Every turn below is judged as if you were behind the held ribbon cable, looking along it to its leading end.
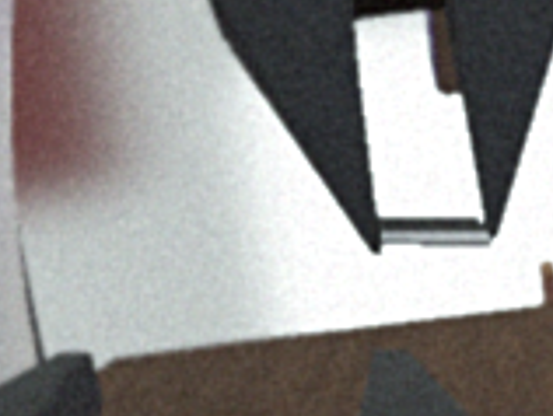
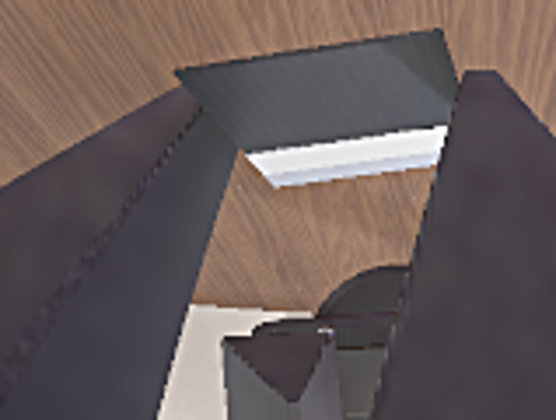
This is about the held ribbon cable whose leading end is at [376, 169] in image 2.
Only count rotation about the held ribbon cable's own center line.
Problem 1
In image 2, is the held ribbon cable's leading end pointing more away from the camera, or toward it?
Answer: away
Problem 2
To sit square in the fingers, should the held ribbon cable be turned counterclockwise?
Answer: no
